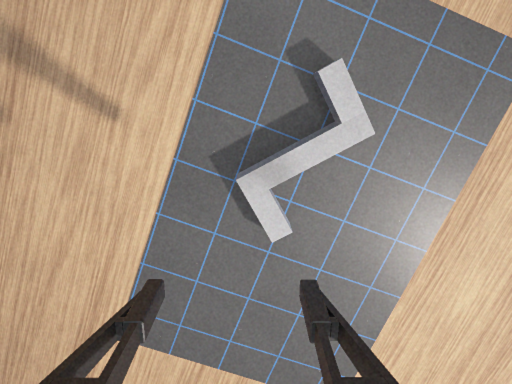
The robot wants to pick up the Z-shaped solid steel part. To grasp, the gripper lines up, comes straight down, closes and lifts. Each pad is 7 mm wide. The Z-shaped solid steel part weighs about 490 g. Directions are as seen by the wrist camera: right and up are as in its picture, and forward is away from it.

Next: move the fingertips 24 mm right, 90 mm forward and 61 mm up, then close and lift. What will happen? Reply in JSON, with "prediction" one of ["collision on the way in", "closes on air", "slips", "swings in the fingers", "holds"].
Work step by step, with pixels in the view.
Open fingertips: (230, 172) and (316, 172)
Their height above the table: 6 mm
Way in: clear.
The fingers overlap it by 14 mm from their tips.
Width at the pads: 47 mm
Once gripped, the pads press on it about 20° from head-on.
Weight: about 490 g
Center of mass: (302, 154), 30 mm horizontally from the middle of where it's gripped
The pads can hold that.
Answer: {"prediction": "holds"}
